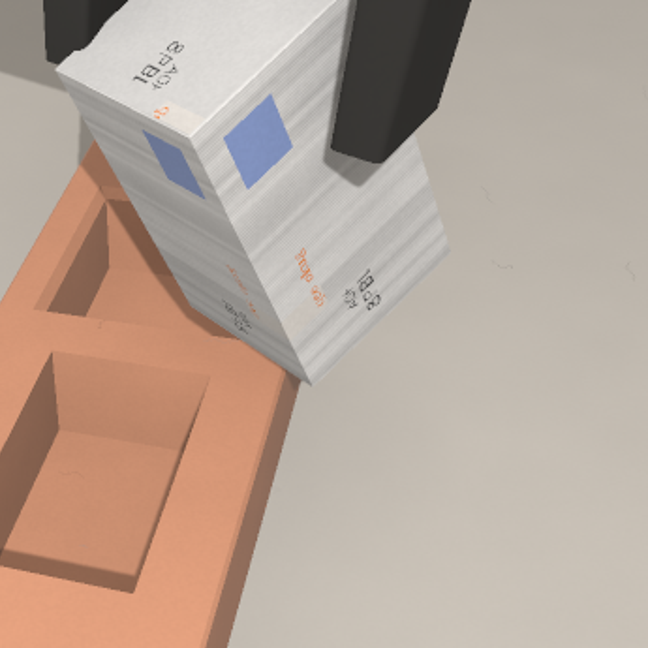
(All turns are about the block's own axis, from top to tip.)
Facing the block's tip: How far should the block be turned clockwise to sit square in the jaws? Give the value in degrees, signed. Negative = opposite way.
17.7
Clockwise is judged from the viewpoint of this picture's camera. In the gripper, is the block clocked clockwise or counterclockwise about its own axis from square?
clockwise
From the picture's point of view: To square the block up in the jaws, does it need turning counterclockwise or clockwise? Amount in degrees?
17.7 deg counterclockwise
